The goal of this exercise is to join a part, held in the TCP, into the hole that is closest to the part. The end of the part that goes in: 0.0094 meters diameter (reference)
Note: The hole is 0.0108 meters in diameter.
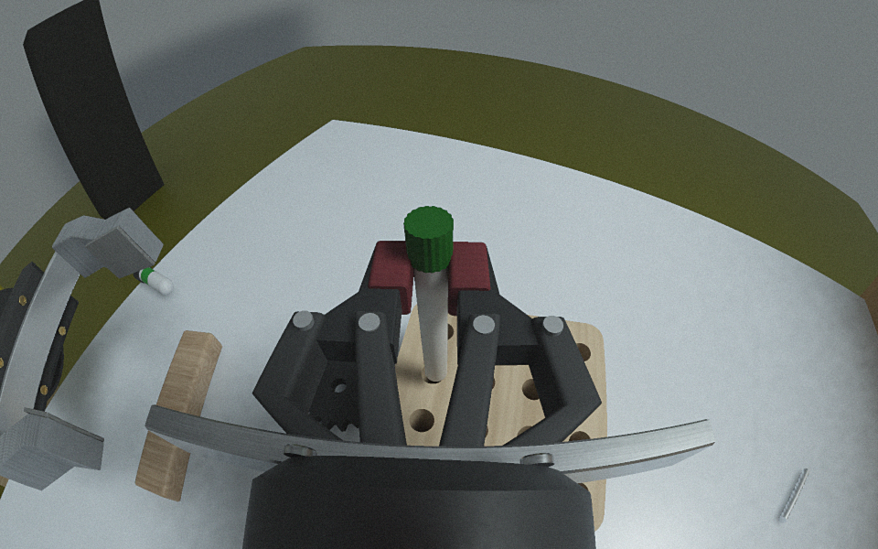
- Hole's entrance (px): [433, 373]
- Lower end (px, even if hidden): [436, 372]
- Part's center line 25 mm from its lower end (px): [434, 344]
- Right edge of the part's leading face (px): [446, 372]
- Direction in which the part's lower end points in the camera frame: [0.00, 0.64, 0.77]
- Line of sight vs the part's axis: 24.2°
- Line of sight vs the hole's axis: 25.5°
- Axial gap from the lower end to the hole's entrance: 10.5 mm
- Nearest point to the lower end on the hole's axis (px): [432, 362]
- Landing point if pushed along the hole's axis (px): [436, 382]
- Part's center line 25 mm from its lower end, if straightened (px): [435, 342]
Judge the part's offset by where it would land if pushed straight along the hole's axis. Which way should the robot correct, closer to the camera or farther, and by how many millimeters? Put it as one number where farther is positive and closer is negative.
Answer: +4.6 mm
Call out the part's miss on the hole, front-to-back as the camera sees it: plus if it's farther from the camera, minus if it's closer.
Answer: -4.6 mm
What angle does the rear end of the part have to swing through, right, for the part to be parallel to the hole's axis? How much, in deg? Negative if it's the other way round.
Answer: 0.9
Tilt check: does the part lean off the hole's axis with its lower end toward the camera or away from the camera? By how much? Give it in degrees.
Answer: Away, 1.4°
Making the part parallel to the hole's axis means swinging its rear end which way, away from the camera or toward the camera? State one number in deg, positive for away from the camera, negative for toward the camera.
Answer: 1.4
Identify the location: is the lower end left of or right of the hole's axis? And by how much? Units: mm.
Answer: Right, 1.4 mm
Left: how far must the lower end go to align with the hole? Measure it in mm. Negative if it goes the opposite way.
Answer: 1.4
